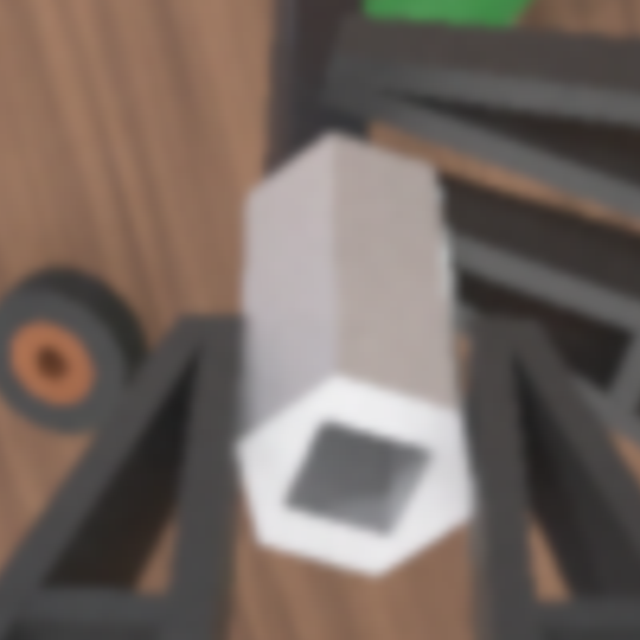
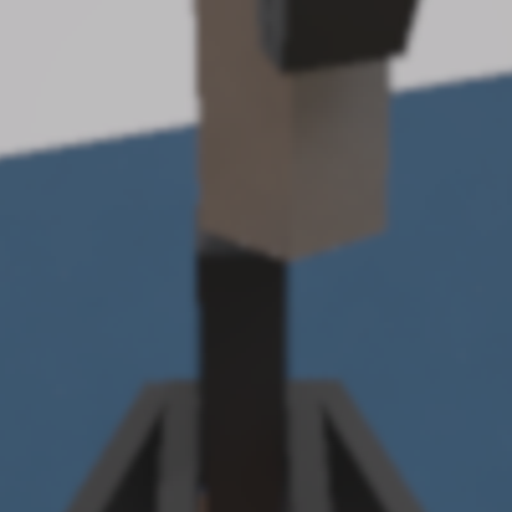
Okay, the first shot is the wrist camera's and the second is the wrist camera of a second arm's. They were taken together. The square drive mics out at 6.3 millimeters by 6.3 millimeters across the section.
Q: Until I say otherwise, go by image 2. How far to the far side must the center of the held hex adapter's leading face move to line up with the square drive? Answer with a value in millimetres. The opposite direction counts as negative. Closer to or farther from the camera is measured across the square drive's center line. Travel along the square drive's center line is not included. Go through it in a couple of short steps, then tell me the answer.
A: Image 2: leading end at (293, 203), square drive at (241, 217)
Image 1: leading end at (349, 223), square drive at (315, 247)
Let g be the gap along the axis, d the offset away from image 2's camera, and s the offset to the right in image 2
s ≈ 3.5 mm
In image 2 it looks 0.9 mm out along the axis: 0.83 g + 0.56 d - 0.01 s = 0.9
In image 1 it looks 2.2 mm across the axis (right is positive): -0.95 d + 0.31 s = 2.2
Solving: g = 1.9 mm, d = -1.2 mm
So: 1.2
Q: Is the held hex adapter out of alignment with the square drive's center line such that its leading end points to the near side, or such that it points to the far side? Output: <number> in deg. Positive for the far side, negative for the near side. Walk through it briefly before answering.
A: Leading end at (293, 203)
10 mm back along its center line: (294, 73)
If it were straight, that would be at (294, 72)
The difference has a component of 0.9 px to the near side
At about 7.66 px/mm, that's 0.9 / 7.66 = 0.1 mm
Its tail end leans asin(0.1 / 10) = 1° that way, so its leading end points to the far side
So: 1
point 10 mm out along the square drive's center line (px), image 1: (314, 329)
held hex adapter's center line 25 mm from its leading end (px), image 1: (356, 455)
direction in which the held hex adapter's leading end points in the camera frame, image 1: [-0.01, -0.42, 0.91]
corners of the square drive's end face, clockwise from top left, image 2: (203, 196), (279, 195), (281, 239), (202, 239)
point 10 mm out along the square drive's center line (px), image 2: (240, 89)
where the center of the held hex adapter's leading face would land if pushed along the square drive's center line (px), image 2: (293, 227)
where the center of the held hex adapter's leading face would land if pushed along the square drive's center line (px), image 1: (348, 208)
